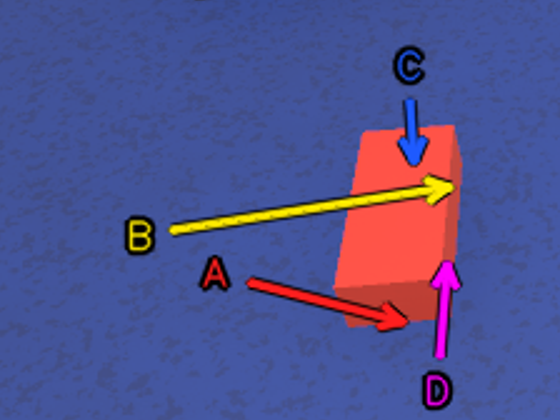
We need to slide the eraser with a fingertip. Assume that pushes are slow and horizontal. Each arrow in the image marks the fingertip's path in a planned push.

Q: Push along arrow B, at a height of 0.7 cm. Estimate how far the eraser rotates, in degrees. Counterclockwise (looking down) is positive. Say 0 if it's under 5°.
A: -47
